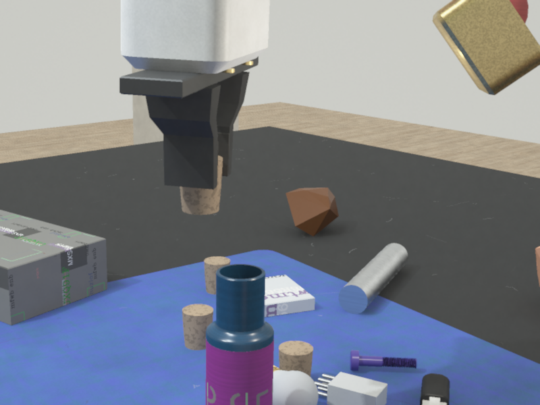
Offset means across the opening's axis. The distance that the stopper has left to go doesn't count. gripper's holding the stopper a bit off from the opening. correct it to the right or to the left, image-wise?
to the right
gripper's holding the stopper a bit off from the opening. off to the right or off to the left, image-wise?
to the left
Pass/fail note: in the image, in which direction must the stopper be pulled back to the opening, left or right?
Right
